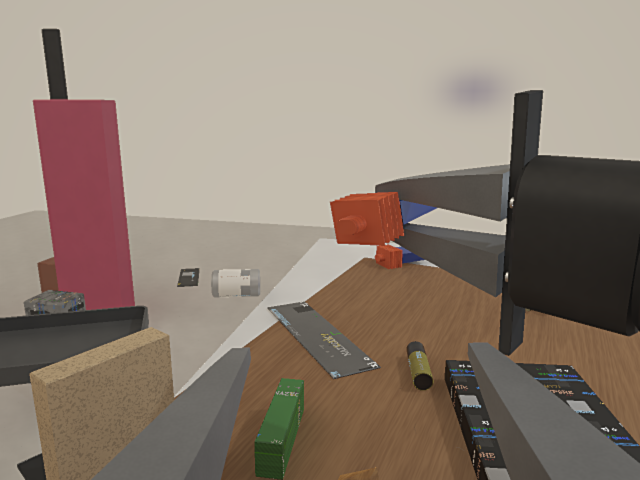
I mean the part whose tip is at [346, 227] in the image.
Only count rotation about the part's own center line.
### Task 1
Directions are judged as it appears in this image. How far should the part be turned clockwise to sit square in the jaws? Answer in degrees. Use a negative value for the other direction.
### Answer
9
